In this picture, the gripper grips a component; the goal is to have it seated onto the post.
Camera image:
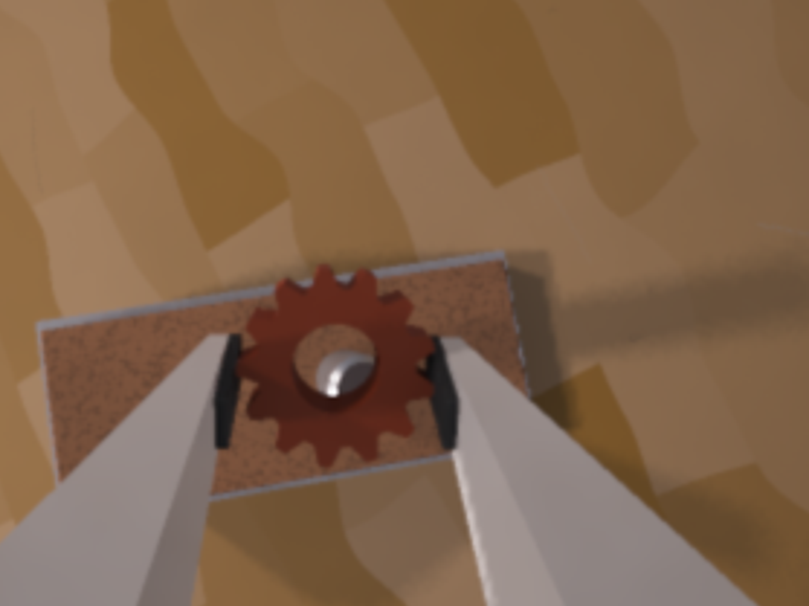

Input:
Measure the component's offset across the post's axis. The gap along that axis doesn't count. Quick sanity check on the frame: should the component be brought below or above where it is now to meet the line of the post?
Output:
Below
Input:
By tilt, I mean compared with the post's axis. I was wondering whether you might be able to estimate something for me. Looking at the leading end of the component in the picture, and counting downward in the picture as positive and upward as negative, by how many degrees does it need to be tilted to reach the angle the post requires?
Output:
+8°
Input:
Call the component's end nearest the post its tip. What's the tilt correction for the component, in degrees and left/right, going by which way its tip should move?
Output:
4° left
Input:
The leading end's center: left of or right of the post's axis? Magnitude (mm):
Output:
left, 7 mm
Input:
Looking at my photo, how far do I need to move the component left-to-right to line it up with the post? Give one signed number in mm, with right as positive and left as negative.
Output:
+7 mm
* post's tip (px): x=364, y=390
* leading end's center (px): x=334, y=353
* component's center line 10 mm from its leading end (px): x=335, y=364
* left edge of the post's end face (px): x=336, y=390
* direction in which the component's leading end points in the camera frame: [-0.01, -0.03, 1.00]
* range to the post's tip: 16.3 cm
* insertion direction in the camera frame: [-0.07, 0.11, 0.99]
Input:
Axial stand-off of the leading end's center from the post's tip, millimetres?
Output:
Unclear when looking along the axis: probably 11 to 28 mm. A look from the side would help.
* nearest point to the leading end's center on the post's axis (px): x=375, y=397
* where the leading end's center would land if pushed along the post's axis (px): x=327, y=351
